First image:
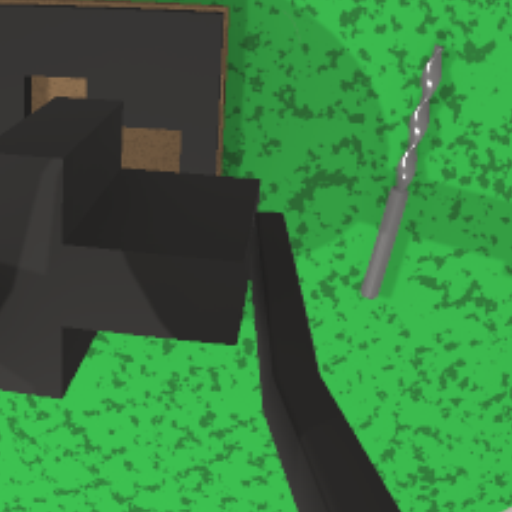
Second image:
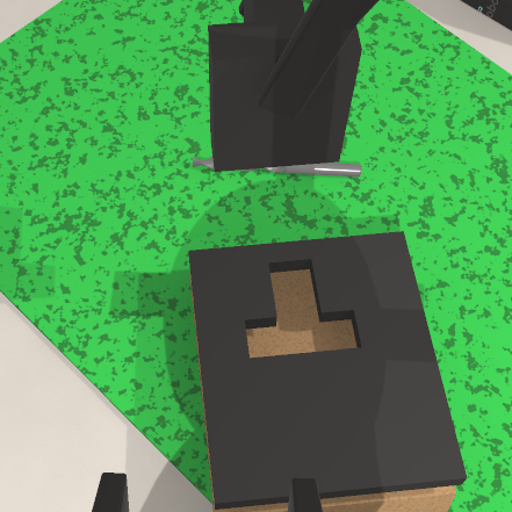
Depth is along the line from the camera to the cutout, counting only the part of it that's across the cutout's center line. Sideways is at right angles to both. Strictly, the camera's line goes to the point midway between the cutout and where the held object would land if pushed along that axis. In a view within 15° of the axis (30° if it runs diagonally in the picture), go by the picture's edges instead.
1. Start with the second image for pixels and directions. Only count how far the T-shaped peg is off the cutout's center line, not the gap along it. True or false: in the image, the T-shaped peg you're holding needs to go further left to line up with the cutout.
False
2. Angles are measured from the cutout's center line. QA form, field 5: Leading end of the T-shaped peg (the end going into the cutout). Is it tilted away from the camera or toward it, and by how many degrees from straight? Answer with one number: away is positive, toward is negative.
2°
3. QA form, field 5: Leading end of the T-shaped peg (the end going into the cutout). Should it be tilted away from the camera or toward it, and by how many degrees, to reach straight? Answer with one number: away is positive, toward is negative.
-2°
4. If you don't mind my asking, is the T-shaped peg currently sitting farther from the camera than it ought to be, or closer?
farther
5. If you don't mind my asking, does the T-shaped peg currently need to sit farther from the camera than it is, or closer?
closer
